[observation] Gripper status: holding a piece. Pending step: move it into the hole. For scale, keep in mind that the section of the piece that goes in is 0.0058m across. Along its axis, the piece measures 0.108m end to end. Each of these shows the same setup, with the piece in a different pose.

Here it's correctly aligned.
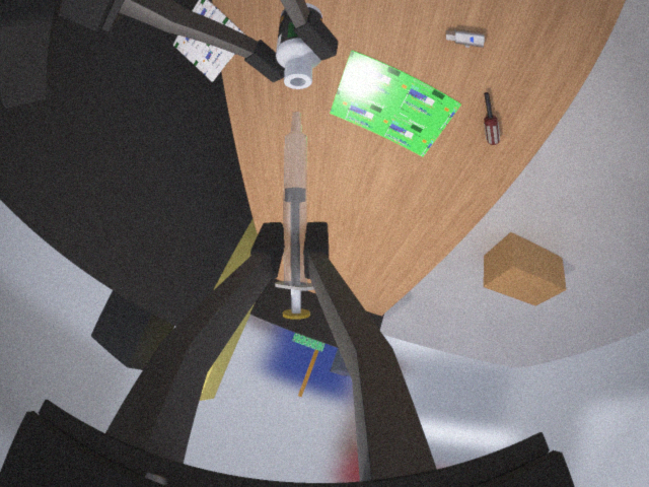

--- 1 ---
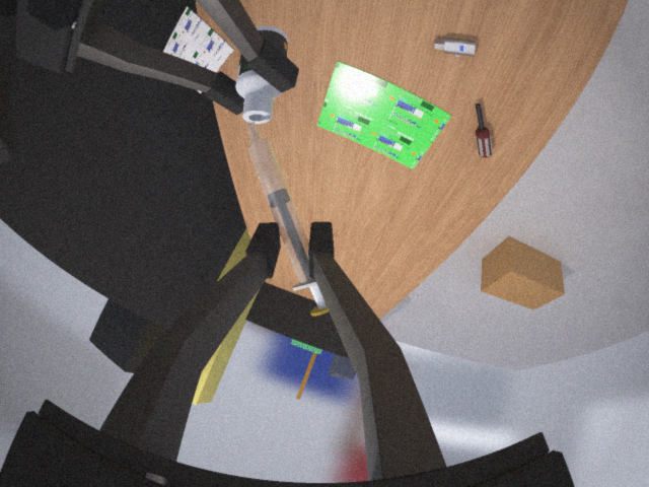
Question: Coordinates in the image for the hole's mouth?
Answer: [257, 117]
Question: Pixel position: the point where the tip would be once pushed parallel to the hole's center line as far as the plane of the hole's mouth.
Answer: [250, 119]

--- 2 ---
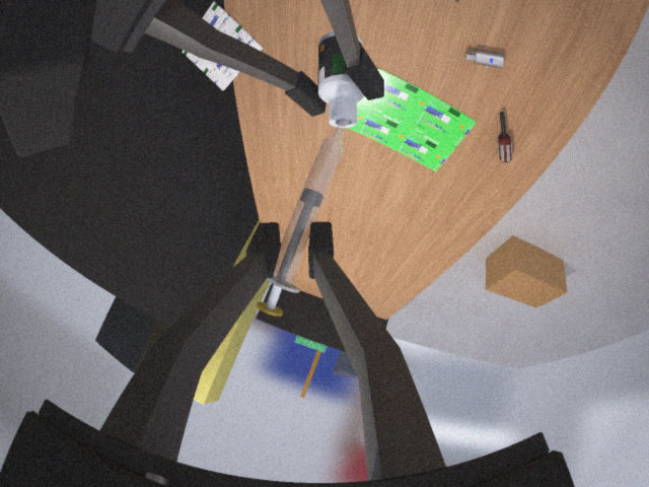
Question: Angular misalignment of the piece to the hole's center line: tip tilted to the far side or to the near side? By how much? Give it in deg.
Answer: 5° to the far side
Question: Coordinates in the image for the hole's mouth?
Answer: [343, 122]
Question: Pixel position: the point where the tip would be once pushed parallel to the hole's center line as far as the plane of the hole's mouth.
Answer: [342, 121]

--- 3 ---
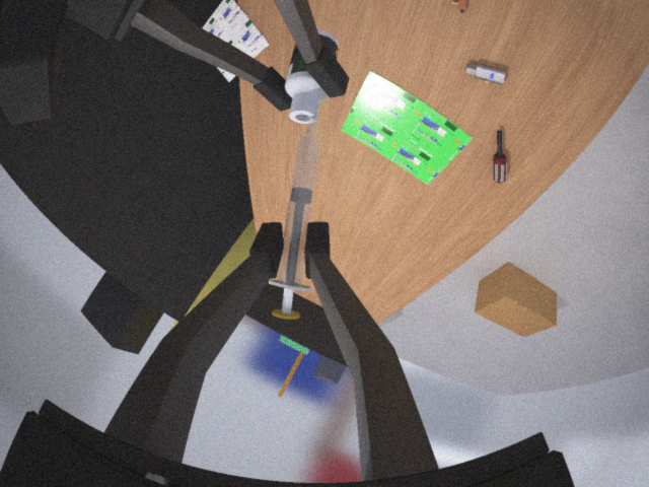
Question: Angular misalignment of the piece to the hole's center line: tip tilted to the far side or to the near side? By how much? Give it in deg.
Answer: 3° to the far side
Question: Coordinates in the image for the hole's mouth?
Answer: [303, 117]
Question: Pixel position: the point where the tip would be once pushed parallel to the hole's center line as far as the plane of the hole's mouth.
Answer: [314, 117]
